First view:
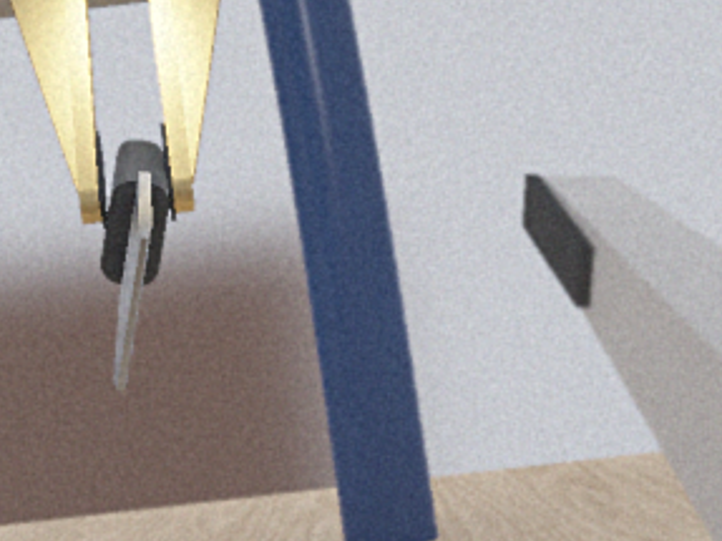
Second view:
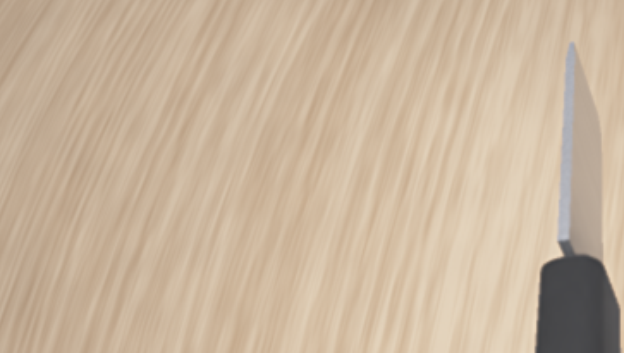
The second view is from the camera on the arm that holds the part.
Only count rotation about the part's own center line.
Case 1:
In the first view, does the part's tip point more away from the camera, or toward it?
toward
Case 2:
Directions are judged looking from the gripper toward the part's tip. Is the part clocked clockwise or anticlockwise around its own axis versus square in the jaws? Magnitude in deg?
16° anticlockwise
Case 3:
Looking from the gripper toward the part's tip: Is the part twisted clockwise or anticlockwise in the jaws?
anticlockwise
